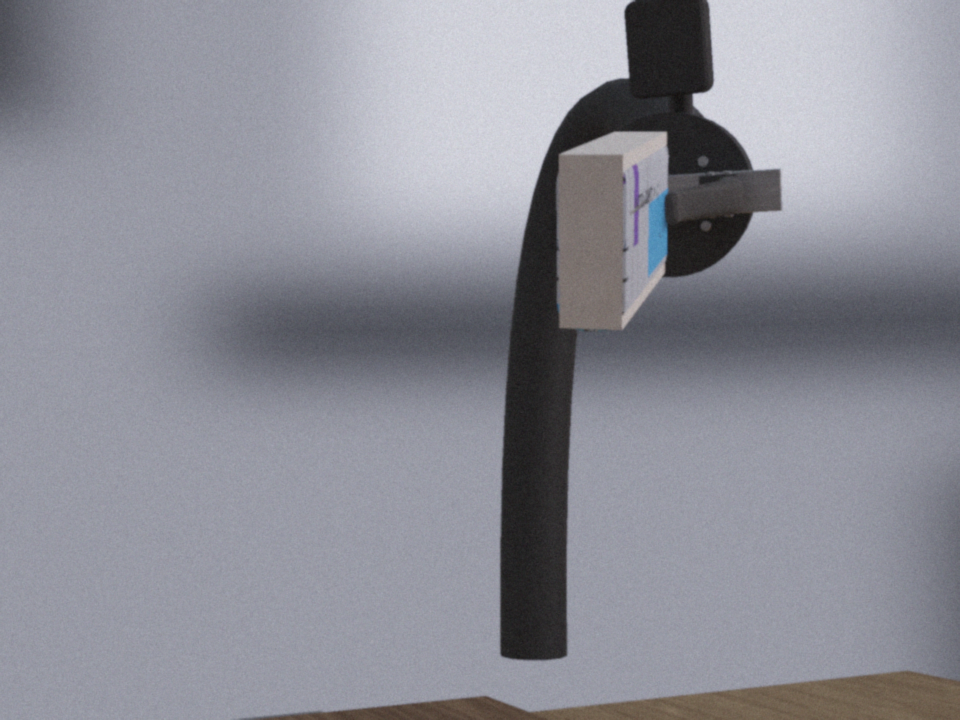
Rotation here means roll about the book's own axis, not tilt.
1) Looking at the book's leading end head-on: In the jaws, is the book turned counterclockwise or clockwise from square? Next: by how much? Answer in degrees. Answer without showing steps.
Clockwise, 4°
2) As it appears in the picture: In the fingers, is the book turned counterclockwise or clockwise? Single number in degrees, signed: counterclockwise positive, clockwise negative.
-4
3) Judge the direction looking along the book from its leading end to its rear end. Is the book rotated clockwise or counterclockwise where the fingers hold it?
Clockwise
